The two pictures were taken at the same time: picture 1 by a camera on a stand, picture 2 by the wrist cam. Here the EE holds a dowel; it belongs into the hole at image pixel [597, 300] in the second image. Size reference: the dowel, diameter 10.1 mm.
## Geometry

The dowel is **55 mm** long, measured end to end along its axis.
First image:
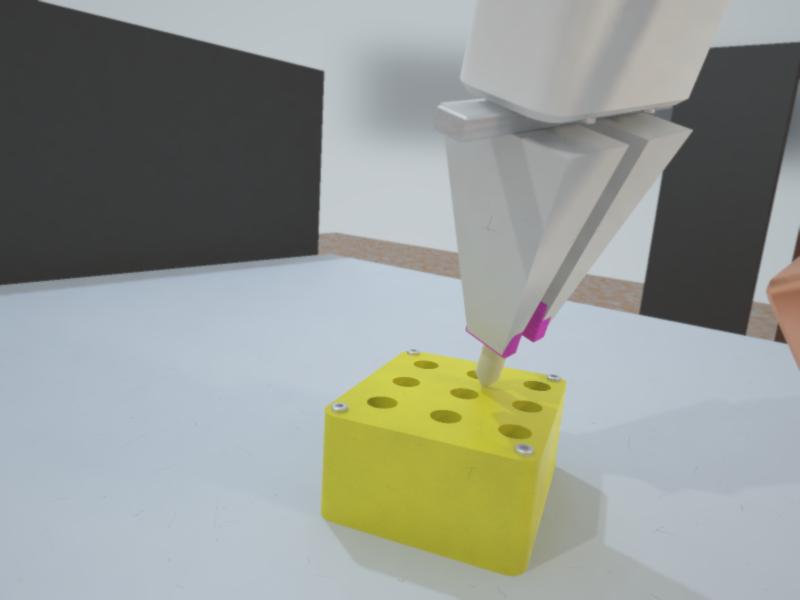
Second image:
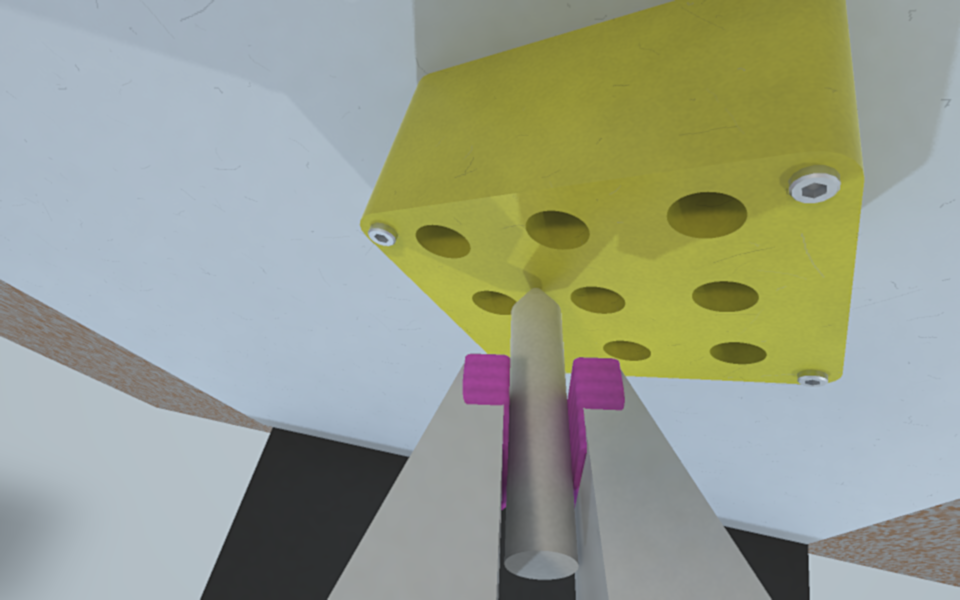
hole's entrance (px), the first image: [464, 393]
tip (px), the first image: [484, 384]
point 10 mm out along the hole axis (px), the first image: [466, 369]
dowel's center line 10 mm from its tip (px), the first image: [490, 365]
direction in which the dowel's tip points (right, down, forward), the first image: [-0.16, 0.82, 0.56]
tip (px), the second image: [535, 293]
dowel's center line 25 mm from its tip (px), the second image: [537, 388]
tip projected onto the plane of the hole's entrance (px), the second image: [536, 290]
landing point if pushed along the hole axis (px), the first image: [484, 386]
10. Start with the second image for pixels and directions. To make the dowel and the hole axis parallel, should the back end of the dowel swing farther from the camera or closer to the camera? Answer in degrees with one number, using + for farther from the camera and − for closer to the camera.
19
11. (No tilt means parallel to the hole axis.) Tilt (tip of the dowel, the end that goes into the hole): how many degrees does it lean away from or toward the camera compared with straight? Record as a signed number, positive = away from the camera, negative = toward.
19°
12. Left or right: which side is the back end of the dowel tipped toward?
Right
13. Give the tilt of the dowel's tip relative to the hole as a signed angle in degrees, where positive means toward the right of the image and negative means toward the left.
-10°
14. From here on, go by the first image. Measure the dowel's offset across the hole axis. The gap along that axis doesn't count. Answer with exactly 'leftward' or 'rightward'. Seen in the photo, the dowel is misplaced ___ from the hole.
rightward
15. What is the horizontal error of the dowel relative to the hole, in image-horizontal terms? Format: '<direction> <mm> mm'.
right 7 mm
